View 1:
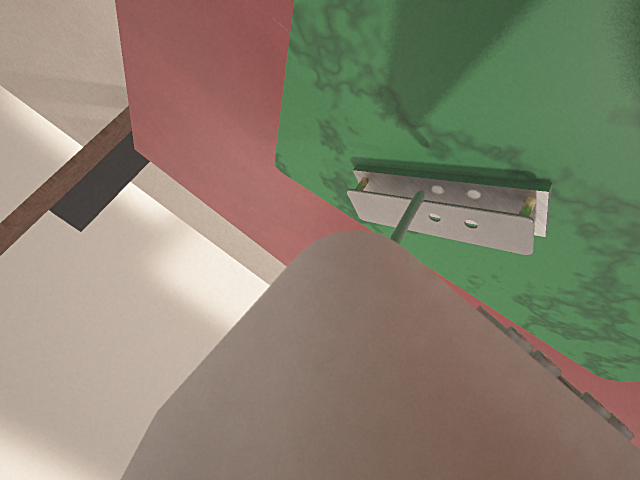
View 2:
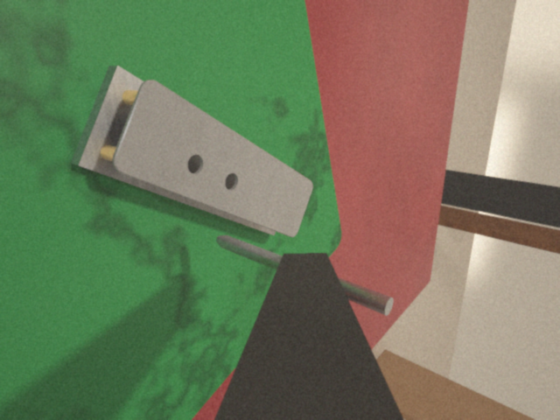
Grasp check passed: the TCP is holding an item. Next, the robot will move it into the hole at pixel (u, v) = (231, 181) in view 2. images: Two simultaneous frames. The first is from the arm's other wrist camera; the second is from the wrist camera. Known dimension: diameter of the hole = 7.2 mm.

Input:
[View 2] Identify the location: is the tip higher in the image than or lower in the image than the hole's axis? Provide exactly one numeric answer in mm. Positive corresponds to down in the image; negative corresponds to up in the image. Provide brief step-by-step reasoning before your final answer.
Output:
Tip at (219, 239), hole at (231, 181)
Gap along the axis ≈ 3.0 mm
Pushed straight in, it lands at (214, 237)
Its miss has a component of 58.6 px down in the image
Scale that way ≈ 2.46 px/mm
Offset = 58.6 / 2.46 = 23.8 mm
Final answer: 23.8
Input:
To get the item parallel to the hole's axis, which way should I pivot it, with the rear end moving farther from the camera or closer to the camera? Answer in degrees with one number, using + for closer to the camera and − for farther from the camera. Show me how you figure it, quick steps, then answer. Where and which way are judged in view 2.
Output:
Tip at (219, 239)
50 mm back along its center line: (323, 280)
If it were straight, that would be at (323, 280)
The difference has a component of 0.0 px farther from the camera
At about 1.48 px/mm, that's 0.0 / 1.48 = 0.0 mm
Its rear end leans asin(0.0 / 50) = 0° that way
Final answer: 0
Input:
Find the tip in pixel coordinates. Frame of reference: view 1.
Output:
(421, 192)
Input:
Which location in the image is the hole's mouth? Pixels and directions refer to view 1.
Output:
(434, 217)
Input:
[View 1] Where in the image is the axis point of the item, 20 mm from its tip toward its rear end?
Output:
(405, 221)
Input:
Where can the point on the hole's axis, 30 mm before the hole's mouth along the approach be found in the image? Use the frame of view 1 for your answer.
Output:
(412, 259)
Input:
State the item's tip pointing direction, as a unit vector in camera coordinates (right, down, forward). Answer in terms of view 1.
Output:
[0.52, -0.78, 0.35]
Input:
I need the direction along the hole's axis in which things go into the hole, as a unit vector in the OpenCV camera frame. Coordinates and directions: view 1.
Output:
[0.52, -0.78, 0.35]
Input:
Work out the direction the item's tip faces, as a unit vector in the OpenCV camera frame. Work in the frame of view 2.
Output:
[-0.77, -0.22, 0.60]
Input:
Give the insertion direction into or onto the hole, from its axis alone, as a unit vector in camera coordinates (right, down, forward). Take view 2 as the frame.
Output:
[-0.77, -0.22, 0.60]
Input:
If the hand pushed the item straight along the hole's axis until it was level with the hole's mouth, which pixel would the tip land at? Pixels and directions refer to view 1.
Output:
(424, 188)
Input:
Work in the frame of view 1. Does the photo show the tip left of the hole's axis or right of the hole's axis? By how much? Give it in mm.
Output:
12.3 mm left
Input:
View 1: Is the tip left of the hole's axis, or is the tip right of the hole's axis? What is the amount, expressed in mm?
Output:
12.3 mm left
